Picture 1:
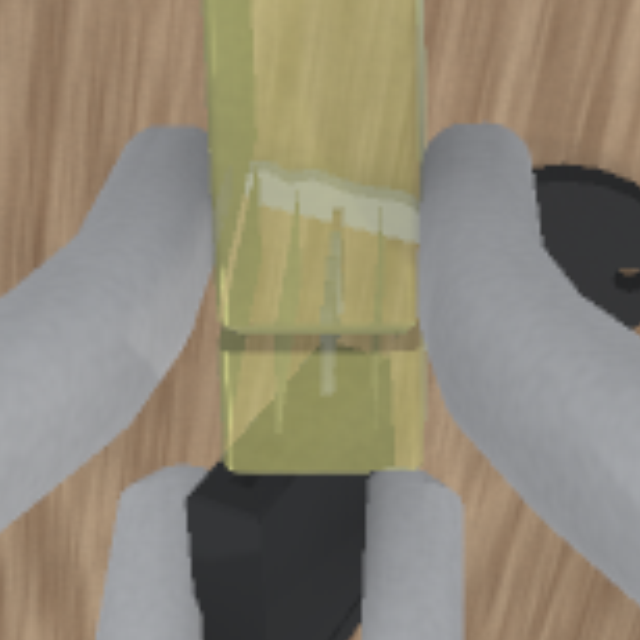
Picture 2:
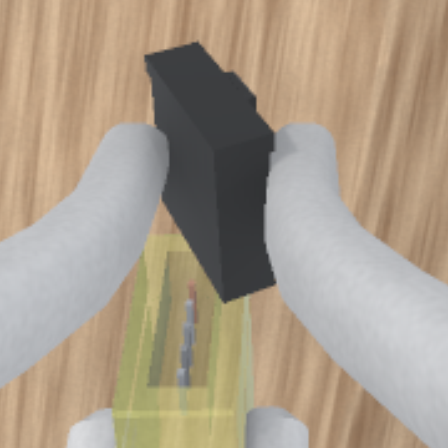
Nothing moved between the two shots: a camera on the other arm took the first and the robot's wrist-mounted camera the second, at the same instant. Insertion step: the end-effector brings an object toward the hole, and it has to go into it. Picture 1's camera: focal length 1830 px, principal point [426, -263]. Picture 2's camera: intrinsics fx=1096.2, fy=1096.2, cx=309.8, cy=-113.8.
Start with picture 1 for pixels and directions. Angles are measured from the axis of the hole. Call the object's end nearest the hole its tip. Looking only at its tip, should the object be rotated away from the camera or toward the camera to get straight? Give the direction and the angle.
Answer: Away from the camera, 4°
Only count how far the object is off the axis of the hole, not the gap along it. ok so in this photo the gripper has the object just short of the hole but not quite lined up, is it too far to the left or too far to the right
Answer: too far to the left
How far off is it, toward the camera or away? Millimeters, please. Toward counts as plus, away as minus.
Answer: -3 mm
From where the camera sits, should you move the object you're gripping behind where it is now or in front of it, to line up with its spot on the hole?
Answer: In front
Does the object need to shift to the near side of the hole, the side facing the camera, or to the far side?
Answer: near
